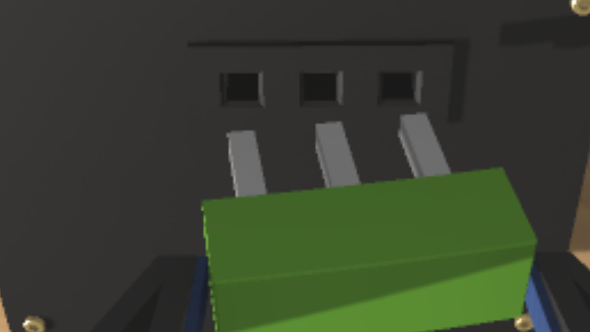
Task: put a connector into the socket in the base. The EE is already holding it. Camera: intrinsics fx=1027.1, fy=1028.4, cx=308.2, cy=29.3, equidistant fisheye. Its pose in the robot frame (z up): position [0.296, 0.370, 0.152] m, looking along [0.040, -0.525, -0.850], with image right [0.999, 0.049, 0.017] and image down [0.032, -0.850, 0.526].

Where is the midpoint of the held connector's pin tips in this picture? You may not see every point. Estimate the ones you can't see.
(328, 133)

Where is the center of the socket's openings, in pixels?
(320, 89)

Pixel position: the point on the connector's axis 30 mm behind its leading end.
(373, 289)

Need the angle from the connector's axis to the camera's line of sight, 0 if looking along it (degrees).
39 degrees

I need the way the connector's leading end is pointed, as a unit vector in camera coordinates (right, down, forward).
[-0.16, -0.52, 0.84]

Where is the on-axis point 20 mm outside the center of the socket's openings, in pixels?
(324, 174)

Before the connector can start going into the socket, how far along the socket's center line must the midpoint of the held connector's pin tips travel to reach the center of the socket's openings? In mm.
14.8 mm

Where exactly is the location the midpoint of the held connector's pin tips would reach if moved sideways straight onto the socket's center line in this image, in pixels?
(323, 150)

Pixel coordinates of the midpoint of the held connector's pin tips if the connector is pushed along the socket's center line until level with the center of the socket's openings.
(324, 72)

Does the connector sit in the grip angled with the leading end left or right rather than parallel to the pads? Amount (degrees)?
left, 9 degrees

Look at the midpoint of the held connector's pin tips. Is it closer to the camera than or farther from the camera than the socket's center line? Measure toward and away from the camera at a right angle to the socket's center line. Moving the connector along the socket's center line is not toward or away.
closer

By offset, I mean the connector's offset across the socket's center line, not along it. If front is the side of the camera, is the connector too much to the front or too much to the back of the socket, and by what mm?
Too much to the front, 3.0 mm.

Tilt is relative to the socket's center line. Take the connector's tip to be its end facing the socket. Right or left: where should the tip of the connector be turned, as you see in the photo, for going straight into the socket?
right

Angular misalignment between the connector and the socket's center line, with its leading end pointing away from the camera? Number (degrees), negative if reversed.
-1

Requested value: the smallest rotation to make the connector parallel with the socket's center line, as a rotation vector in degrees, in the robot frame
[0, -8, 0]

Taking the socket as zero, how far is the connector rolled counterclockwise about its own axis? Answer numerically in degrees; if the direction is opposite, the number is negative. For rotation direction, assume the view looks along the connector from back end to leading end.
0

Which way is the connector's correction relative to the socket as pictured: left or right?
Left

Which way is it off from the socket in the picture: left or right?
Right

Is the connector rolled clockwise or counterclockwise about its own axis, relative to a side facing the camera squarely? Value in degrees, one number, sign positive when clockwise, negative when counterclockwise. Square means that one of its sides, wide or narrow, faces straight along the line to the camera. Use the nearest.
13
